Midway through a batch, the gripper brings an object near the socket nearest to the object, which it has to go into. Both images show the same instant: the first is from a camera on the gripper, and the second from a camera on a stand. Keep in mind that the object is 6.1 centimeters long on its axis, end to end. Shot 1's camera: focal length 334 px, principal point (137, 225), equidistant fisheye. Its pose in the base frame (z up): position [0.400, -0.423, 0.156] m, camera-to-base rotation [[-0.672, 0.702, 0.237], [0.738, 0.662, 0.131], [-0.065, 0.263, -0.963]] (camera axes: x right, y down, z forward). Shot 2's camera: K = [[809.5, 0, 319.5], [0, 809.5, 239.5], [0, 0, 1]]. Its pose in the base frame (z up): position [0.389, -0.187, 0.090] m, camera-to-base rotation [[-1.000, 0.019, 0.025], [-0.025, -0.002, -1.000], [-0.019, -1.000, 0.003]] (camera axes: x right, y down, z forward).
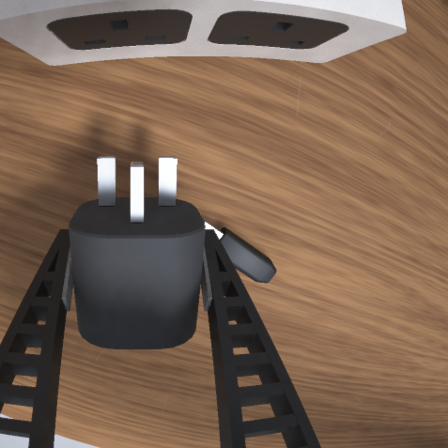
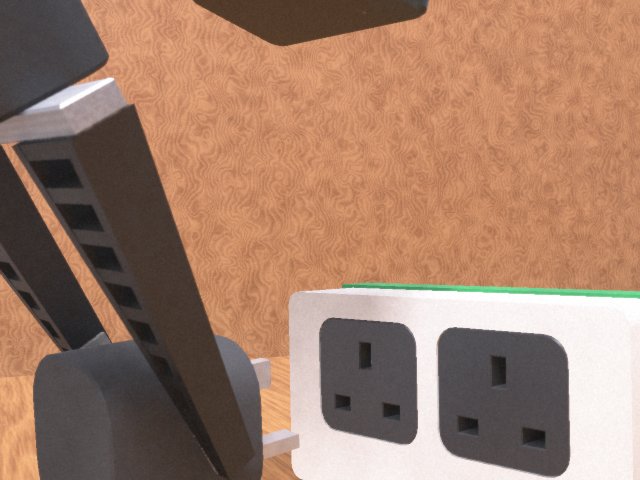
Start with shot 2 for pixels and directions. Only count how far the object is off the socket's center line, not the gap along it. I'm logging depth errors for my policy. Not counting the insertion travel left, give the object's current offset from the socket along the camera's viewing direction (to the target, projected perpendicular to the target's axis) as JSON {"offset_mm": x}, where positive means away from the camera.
{"offset_mm": -2.9}

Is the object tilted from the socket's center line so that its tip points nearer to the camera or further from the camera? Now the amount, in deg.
4° nearer

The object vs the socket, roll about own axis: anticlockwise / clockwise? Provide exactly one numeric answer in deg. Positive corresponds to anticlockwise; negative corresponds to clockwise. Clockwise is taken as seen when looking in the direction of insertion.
-4

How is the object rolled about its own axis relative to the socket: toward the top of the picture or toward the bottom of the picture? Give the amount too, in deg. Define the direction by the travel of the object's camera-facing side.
4° down
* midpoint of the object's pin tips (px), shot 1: (137, 159)
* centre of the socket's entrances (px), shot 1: (122, 32)
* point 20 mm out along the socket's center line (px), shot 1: (125, 88)
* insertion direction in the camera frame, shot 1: [-0.05, -0.96, -0.26]
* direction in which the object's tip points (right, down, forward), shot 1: [0.00, -0.94, -0.33]
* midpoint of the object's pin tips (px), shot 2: (268, 397)
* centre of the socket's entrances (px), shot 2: (365, 378)
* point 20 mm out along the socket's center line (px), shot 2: (321, 387)
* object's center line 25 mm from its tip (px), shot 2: (195, 416)
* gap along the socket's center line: 44.2 mm
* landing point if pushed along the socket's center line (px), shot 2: (371, 377)
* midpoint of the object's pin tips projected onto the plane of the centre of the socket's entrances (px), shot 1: (130, 31)

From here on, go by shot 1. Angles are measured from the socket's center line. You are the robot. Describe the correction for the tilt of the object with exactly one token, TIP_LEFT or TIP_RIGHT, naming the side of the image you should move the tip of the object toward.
TIP_LEFT

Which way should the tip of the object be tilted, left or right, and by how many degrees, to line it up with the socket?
Left, 3 degrees

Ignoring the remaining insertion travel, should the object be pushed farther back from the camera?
Yes.

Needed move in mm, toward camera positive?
-0.9 mm
